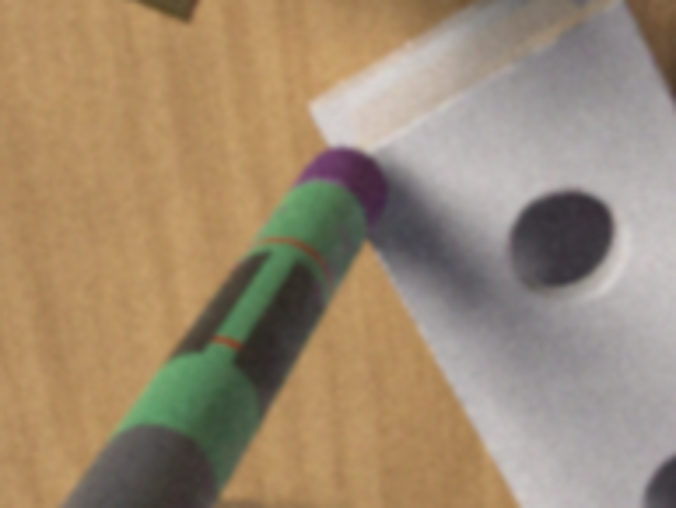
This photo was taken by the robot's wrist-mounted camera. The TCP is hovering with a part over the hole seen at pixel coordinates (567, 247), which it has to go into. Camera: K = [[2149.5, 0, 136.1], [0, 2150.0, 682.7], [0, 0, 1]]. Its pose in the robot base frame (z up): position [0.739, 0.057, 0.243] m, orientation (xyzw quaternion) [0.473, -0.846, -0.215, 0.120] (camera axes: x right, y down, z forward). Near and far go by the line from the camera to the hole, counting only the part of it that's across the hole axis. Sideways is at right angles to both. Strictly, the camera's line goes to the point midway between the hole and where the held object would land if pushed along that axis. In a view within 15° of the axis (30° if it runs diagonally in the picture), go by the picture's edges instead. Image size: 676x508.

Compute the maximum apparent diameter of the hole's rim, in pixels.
115

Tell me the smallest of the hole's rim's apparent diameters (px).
104

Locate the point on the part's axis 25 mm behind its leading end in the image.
[298, 261]

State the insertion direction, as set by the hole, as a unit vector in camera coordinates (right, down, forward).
[0.00, -0.48, 0.88]

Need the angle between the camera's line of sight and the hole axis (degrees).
20.2

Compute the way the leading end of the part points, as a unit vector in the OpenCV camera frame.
[0.26, -0.46, 0.85]

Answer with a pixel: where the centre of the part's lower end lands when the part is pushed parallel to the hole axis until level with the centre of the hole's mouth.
[344, 182]

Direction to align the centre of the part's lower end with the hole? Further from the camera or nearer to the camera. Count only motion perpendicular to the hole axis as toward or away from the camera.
further

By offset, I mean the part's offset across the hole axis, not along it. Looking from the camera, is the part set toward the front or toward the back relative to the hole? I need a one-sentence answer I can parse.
It is set toward the front.

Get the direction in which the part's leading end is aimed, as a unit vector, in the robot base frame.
[-0.13, -0.22, -0.97]

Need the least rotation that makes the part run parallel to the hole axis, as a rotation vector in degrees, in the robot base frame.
[13, -8, 0]

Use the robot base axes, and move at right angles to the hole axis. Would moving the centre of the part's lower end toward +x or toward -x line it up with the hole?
-x

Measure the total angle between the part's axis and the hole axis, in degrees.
14.8
